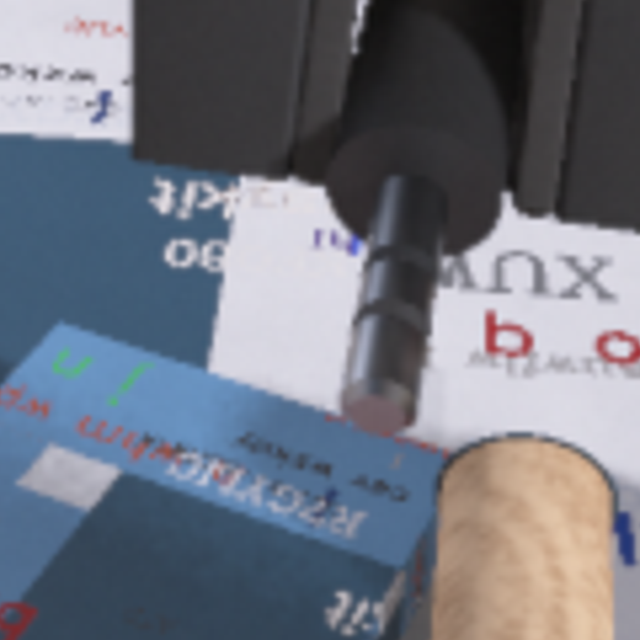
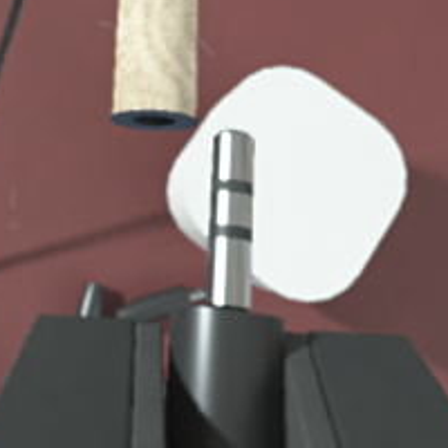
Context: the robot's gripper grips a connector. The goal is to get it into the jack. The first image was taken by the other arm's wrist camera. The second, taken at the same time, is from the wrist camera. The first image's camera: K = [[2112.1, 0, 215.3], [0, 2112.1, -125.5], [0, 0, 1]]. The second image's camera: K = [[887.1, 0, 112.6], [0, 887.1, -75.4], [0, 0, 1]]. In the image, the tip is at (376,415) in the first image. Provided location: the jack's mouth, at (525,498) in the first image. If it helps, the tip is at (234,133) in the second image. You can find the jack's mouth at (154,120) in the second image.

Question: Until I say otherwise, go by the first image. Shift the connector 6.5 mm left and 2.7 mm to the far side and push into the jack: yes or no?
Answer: No. That move goes the wrong way. Swing the connector's tail end 3° left, pivoting on its tip. Shift the connector 6.5 mm right and 2.7 mm to the far side. Then guide it straight in.

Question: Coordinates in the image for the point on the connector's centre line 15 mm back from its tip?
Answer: (416,180)

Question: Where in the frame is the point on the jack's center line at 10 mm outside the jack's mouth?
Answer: (530,331)

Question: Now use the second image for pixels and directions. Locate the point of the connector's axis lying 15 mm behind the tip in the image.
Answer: (226,328)

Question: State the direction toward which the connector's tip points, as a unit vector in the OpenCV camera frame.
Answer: [0.10, -0.88, 0.46]

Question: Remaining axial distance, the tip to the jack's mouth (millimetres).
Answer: 1.3 mm

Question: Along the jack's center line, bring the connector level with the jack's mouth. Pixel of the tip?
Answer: (234,118)

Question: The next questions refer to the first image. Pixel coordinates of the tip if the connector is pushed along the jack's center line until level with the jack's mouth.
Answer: (374,438)
